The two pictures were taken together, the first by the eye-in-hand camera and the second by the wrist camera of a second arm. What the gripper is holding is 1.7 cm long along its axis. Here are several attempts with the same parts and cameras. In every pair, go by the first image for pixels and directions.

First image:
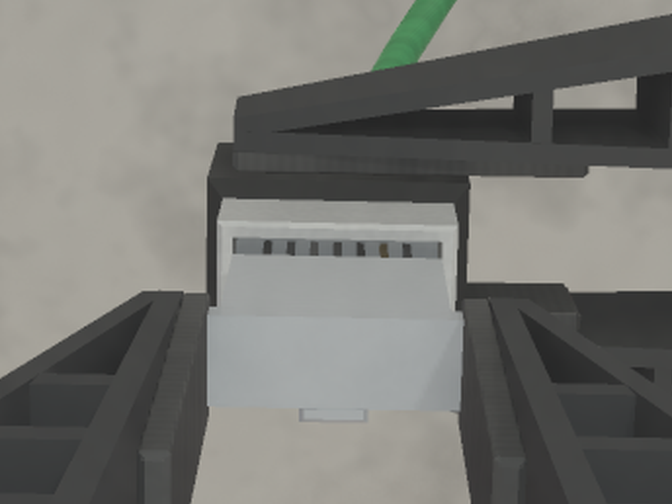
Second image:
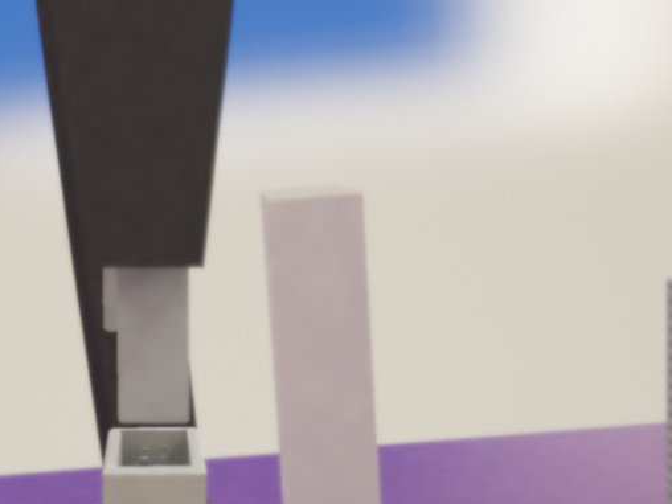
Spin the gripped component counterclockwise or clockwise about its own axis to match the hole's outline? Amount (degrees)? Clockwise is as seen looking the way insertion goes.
0°

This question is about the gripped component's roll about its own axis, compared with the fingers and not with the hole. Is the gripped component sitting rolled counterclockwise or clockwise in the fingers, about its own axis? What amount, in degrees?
0°

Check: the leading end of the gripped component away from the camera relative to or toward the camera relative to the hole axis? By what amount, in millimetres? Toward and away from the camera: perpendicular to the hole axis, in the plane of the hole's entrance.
0 mm
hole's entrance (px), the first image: (336, 279)
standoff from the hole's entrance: 4 mm

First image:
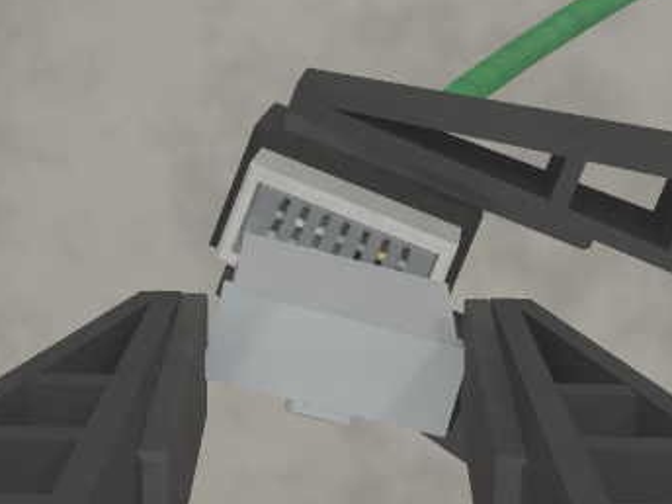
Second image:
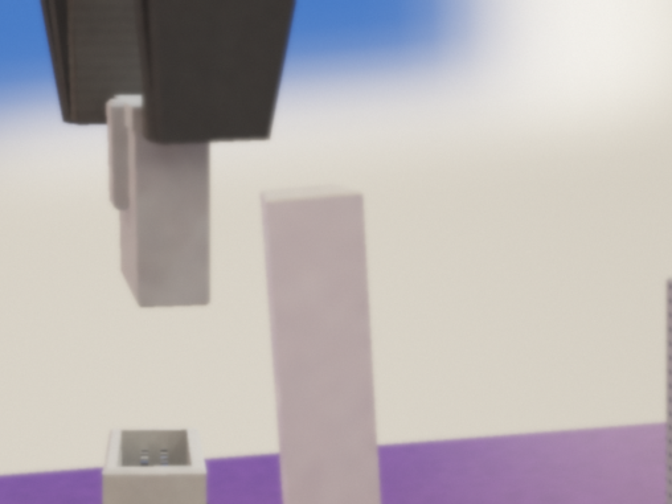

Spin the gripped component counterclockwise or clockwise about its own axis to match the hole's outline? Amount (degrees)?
6° clockwise

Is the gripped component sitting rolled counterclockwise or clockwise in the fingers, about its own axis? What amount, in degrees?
13° clockwise

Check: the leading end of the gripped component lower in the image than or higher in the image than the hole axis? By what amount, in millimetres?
0 mm
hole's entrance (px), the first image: (334, 253)
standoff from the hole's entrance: 16 mm

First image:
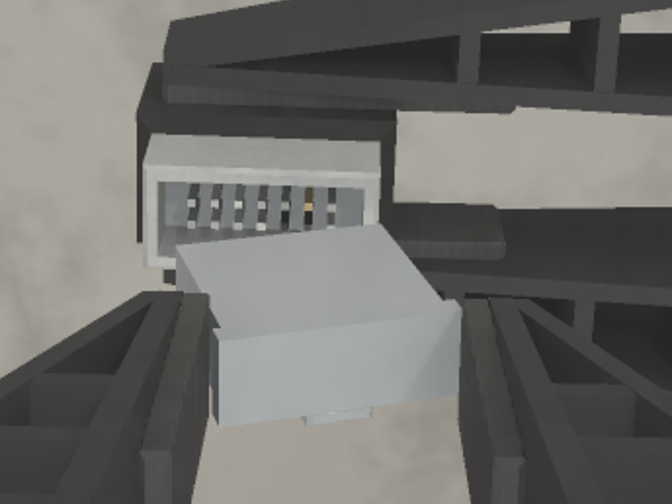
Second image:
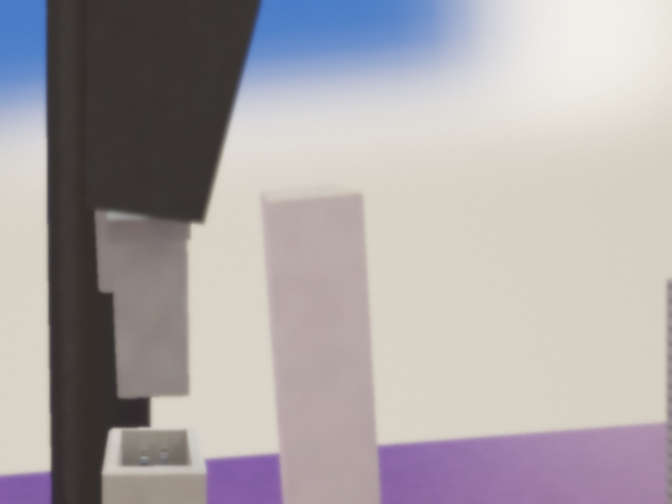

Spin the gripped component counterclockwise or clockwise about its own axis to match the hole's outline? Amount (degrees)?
1° clockwise

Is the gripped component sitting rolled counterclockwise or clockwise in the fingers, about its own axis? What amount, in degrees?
0°
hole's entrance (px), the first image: (260, 222)
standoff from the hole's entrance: 9 mm

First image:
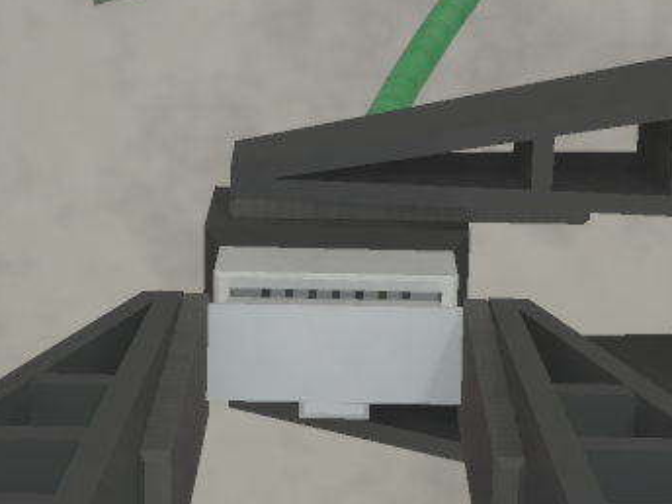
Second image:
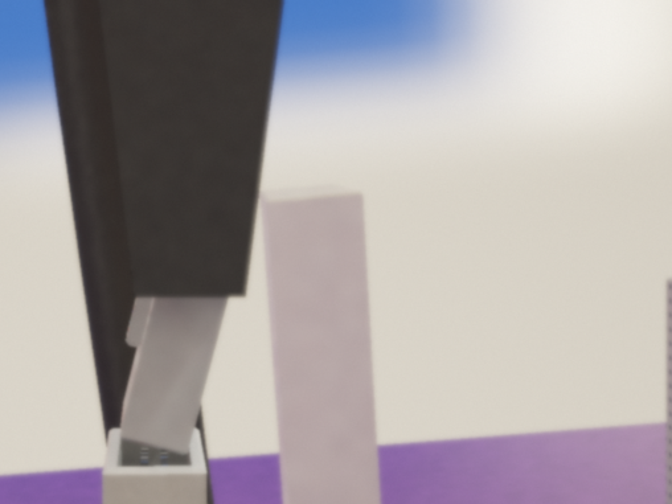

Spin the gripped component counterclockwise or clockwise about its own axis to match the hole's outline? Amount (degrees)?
0°

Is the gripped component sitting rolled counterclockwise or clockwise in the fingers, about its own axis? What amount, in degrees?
0°

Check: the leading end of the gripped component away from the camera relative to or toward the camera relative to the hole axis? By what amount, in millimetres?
0 mm
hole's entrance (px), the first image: (335, 330)
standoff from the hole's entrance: 2 mm

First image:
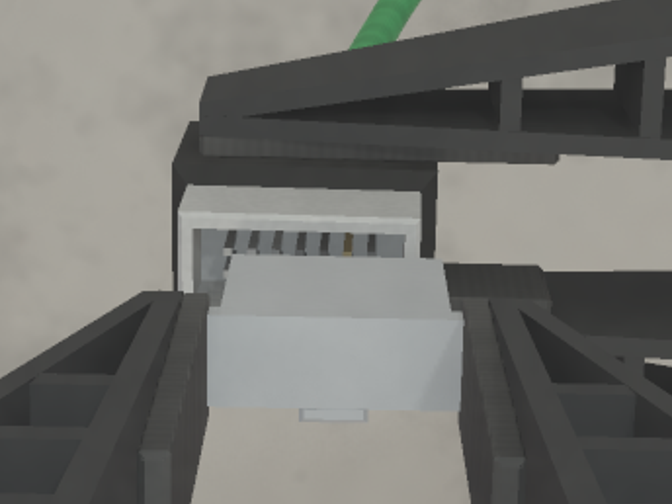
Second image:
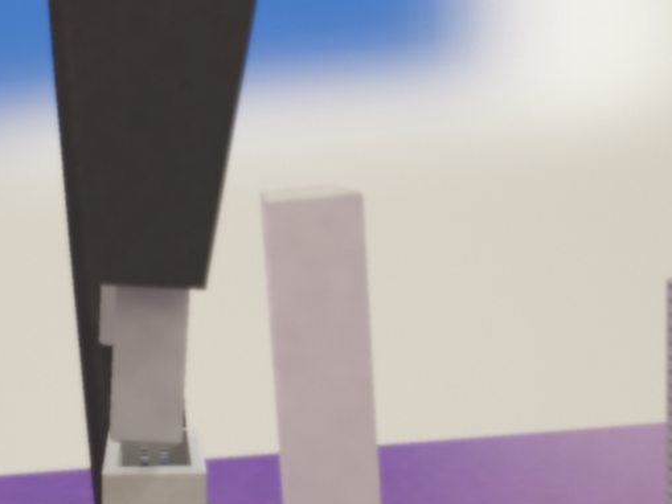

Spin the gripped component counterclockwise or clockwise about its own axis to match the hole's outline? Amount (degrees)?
0°

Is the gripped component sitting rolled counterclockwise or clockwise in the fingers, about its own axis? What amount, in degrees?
0°

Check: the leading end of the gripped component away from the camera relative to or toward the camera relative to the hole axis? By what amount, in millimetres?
0 mm
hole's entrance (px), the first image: (298, 271)
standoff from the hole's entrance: 3 mm
